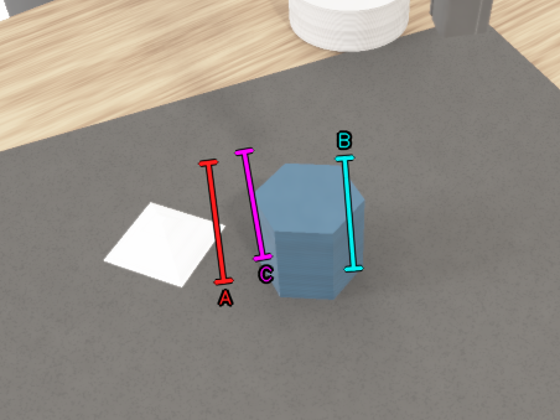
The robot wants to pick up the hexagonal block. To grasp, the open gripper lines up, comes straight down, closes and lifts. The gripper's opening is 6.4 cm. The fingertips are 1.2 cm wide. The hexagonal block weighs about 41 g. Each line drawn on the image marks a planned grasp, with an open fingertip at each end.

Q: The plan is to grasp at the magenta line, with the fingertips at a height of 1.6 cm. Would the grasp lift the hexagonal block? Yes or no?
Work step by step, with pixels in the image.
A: Open fingertips: (244, 151) and (262, 257)
Way in: a finger hits the hexagonal block at (273, 217).
Answer: No
